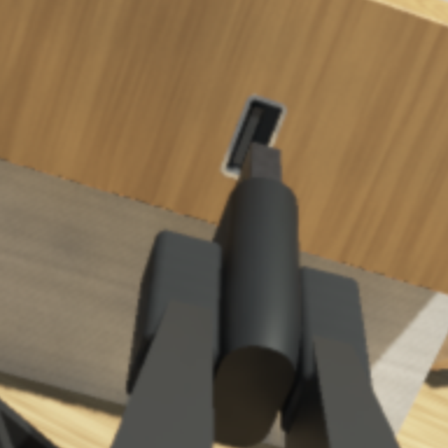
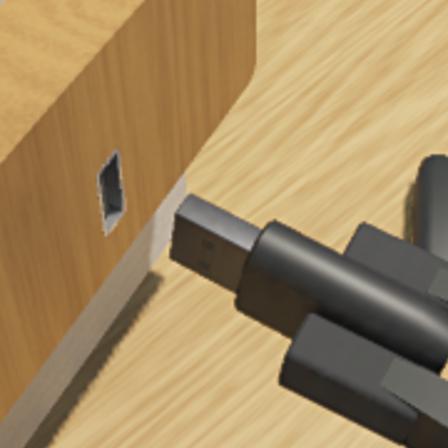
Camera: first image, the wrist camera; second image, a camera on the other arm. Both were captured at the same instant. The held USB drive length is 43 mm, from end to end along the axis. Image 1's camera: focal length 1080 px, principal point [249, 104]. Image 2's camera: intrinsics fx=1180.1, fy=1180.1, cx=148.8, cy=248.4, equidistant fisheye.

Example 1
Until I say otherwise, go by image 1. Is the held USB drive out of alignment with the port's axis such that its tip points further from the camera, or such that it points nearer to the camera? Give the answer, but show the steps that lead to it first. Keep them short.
If it were straight, the held USB drive would be seen about 25° from end-on
It's seen about 34° from end-on
Its rear end leans 34 - 25 = 9° further from the camera, so its tip points nearer to the camera
So: nearer
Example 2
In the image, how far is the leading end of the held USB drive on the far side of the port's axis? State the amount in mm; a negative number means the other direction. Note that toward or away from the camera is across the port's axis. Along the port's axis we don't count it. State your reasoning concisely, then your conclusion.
Image 1: tip at [253, 178], port at [253, 139]
Image 2: tip at [178, 225], port at [111, 193]
Let g be the gap along the axis, d the offset away from image 1's camera, and s the offset to the right in image 1
s ≈ -0.7 mm
In image 1 it looks 5.5 mm out along the axis: 0.39 g + 0.92 d + 0.01 s = 5.5
In image 2 it looks 10.6 mm out along the axis: 0.91 g + 0.4 d + 0.07 s = 10.6
Solving: g = 11.1 mm, d = 1.3 mm
So: 1.3
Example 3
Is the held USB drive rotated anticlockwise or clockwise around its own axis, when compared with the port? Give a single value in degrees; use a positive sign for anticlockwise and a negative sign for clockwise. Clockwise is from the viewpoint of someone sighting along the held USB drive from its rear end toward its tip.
3
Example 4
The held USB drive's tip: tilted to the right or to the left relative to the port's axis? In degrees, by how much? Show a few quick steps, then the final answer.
Tip at [253, 178]
30 mm back along its center line: [248, 320]
If it were straight, that would be at [267, 286]
The difference has a component of 23.4 px to the left
At about 8.54 px/mm, that's 23.4 / 8.54 = 2.7 mm
Its rear end leans asin(2.7 / 30) = 5° that way, so its tip points to the right
So: right, 5 degrees
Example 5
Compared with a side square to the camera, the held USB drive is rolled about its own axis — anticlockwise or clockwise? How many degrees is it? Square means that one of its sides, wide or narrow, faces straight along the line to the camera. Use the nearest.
clockwise, 16 degrees
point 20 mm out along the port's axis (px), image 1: [261, 196]
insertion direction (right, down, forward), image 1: [-0.05, -0.35, 0.93]
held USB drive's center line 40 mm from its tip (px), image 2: [428, 357]
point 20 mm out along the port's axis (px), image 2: [234, 240]
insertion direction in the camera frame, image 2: [-0.87, -0.34, 0.36]
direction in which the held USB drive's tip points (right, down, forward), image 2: [-0.86, -0.46, 0.23]
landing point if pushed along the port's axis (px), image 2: [112, 200]
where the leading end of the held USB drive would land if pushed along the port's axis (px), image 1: [250, 148]
